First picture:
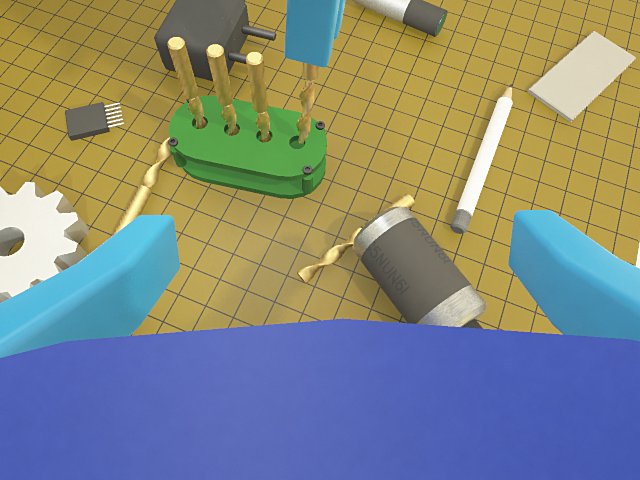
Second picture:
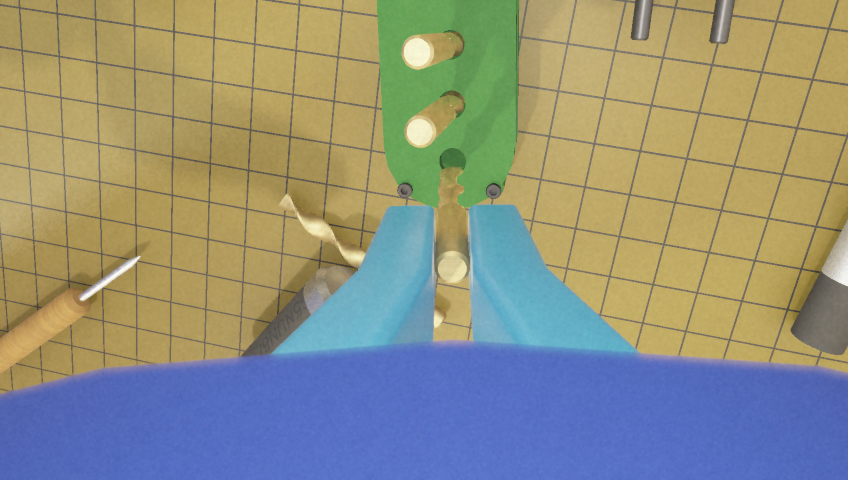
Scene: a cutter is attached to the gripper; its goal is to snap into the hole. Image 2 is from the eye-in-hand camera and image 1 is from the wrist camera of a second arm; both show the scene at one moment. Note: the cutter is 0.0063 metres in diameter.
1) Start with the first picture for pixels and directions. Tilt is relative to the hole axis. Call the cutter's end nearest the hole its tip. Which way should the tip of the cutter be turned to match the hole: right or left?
Right

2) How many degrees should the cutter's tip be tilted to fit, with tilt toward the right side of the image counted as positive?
6°

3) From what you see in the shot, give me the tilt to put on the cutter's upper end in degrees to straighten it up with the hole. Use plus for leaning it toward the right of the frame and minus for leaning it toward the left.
-6°

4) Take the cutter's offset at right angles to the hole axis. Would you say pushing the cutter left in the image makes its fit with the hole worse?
No

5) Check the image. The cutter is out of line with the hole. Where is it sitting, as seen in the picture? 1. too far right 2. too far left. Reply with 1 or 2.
1

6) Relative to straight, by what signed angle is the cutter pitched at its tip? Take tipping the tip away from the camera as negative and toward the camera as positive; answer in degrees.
+6°
